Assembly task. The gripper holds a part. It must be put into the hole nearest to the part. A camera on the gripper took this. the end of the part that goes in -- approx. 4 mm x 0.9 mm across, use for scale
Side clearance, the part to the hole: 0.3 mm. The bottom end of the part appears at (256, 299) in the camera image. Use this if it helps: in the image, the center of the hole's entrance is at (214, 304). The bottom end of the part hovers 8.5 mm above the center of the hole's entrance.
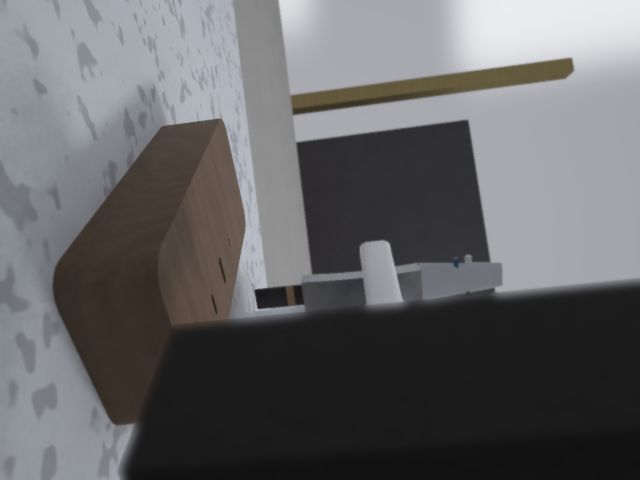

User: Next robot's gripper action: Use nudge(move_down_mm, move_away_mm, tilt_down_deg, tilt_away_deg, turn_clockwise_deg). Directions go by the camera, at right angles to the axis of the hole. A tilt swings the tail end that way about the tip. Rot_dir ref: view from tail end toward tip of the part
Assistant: nudge(0.0, 3.2, -1, 2, -14)

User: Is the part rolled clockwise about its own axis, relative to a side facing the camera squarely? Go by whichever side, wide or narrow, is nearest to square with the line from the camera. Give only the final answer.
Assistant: no

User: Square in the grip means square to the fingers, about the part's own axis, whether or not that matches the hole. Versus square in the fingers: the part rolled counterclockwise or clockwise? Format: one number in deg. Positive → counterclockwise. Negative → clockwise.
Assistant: -14

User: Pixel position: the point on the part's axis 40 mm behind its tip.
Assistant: (478, 276)

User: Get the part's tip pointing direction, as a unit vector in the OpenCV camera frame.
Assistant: [-0.99, 0.11, 0.06]

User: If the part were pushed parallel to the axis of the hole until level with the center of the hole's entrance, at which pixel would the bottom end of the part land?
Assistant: (209, 305)

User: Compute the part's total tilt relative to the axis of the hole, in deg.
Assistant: 2°
